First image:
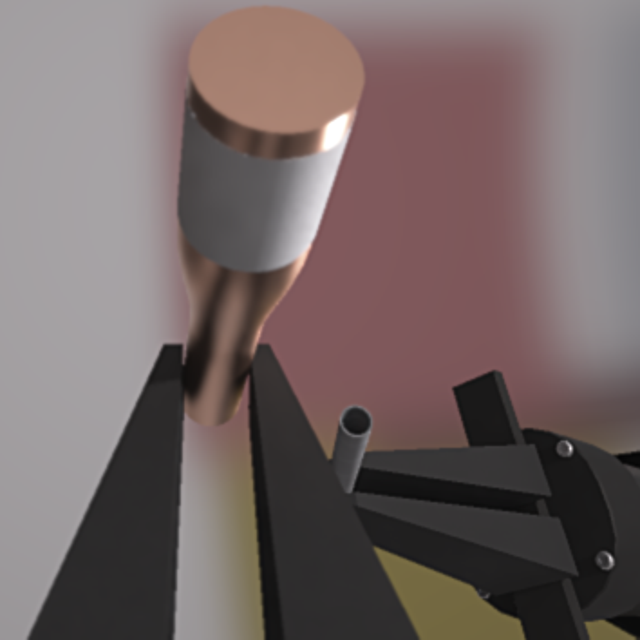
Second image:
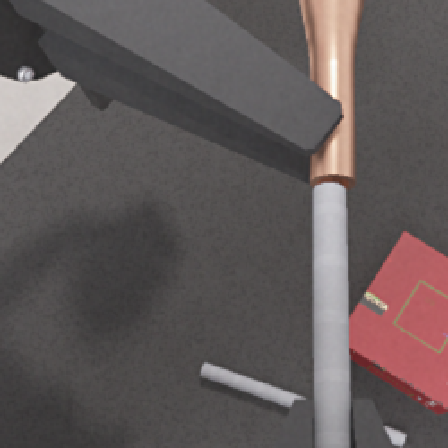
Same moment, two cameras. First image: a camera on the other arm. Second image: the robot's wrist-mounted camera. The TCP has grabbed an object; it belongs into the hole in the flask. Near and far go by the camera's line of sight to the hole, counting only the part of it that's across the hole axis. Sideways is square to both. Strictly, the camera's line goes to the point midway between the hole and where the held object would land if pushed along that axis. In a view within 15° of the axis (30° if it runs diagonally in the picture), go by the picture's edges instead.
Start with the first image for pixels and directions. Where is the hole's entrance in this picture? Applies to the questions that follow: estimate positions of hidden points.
(210, 397)
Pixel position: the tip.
(356, 421)
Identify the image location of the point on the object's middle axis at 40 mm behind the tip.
(341, 475)
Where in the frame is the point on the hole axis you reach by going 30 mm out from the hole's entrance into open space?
(199, 450)
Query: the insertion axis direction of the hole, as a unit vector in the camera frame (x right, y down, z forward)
[0.07, -0.58, -0.81]
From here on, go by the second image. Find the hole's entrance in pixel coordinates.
(333, 183)
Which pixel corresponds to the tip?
(329, 191)
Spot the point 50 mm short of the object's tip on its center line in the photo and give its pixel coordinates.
(332, 437)
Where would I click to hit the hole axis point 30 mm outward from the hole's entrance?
(333, 301)
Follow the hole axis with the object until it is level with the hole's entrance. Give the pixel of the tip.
(328, 121)
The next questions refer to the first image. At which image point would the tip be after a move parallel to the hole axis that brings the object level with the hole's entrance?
(375, 391)
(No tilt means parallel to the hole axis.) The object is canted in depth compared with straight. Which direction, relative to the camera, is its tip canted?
Toward the camera
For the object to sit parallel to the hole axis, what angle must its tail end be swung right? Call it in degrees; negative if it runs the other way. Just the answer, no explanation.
-7
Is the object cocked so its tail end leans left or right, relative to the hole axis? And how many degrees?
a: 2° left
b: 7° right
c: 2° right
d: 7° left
b
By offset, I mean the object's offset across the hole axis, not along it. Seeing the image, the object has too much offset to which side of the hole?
The right
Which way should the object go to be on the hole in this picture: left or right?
left
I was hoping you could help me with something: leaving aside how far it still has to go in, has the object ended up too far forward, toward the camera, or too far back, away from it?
back
